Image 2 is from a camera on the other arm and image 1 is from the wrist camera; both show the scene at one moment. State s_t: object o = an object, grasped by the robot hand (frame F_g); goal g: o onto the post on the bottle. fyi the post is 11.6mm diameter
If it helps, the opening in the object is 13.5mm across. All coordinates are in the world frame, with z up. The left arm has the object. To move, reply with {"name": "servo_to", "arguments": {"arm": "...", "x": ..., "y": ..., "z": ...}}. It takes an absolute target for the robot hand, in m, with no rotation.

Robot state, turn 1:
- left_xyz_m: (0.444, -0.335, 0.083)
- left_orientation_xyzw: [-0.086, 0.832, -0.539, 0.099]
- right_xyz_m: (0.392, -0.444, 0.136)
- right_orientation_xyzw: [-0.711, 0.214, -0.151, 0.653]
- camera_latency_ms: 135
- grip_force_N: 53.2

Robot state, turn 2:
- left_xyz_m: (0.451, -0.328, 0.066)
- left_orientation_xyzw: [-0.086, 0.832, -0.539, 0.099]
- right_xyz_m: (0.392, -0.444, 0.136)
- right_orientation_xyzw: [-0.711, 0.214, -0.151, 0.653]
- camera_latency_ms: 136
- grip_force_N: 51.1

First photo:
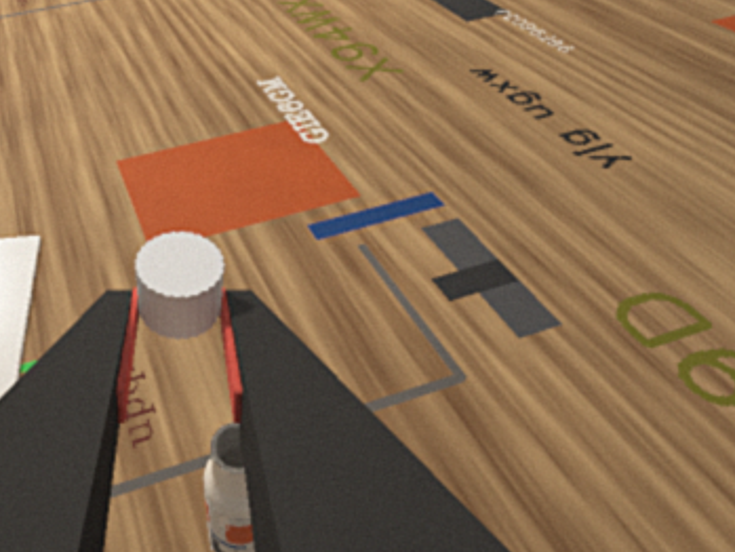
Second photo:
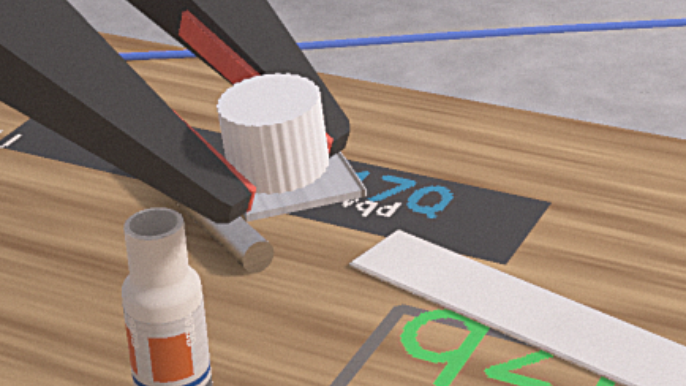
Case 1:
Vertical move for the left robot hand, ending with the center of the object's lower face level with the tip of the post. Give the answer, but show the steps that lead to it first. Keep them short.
Now at (0.451, -0.328, 0.066)
Move by (0.000, 0.000, -0.017)
x: 0.451 + 0.000 = 0.451
y: -0.328 + 0.000 = -0.328
z: 0.066 - 0.017 = 0.049
Final answer: {"name": "servo_to", "arguments": {"arm": "left", "x": 0.451, "y": -0.328, "z": 0.049}}
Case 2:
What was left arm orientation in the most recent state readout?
[-0.086, 0.832, -0.539, 0.099]
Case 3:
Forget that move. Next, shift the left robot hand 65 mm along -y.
{"name": "servo_to", "arguments": {"arm": "left", "x": 0.451, "y": -0.393, "z": 0.066}}
